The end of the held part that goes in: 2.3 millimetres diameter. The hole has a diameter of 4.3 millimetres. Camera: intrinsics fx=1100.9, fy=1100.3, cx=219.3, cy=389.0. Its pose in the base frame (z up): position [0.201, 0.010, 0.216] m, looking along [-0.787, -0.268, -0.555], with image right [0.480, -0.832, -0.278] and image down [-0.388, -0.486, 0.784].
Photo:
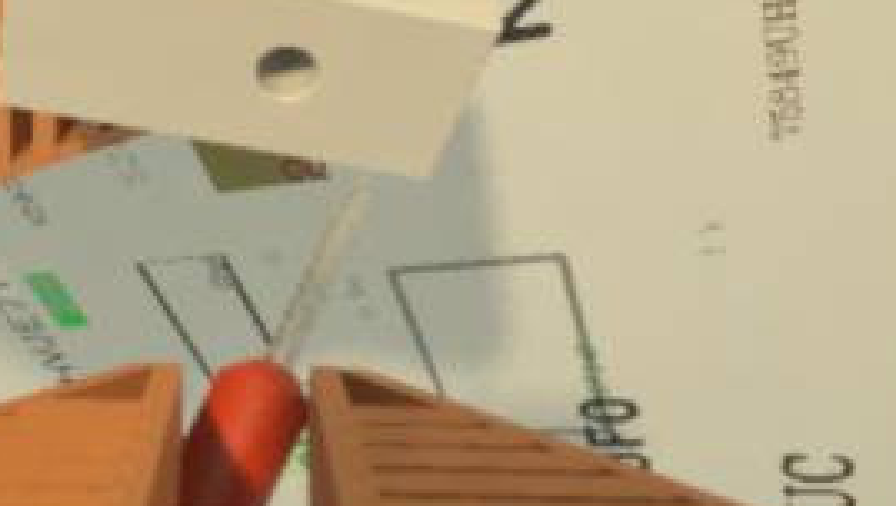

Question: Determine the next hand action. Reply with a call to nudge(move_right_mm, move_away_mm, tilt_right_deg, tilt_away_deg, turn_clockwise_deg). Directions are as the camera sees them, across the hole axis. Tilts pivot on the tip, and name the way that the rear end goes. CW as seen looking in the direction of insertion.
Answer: nudge(-5.6, -7.8, 26, -20, 0)
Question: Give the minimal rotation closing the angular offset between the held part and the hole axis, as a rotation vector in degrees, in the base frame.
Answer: [11, 30, 5]
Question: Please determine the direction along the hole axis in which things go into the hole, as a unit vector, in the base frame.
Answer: [-0.13, 0.21, -0.97]
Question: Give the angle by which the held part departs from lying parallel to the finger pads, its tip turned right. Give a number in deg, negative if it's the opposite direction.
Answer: 24.2
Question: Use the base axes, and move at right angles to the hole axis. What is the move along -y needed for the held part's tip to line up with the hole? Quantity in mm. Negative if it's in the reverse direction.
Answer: -9.0
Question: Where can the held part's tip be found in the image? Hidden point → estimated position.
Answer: (370, 174)
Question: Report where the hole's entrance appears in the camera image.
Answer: (286, 74)
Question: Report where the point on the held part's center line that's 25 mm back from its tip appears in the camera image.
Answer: (222, 479)
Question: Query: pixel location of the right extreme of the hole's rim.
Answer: (318, 71)
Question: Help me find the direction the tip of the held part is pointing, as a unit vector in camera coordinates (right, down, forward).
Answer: [0.44, -0.88, 0.20]
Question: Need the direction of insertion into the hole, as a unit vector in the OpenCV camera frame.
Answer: [0.03, -0.81, 0.58]
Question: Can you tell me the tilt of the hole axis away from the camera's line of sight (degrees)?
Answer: 38.2 deg
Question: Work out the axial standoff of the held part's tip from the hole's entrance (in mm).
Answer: 2.2 mm
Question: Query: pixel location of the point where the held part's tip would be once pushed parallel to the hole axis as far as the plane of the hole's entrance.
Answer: (369, 154)
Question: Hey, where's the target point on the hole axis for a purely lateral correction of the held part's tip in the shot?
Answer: (287, 94)
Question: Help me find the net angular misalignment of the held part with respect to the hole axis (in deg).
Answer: 32.6 deg
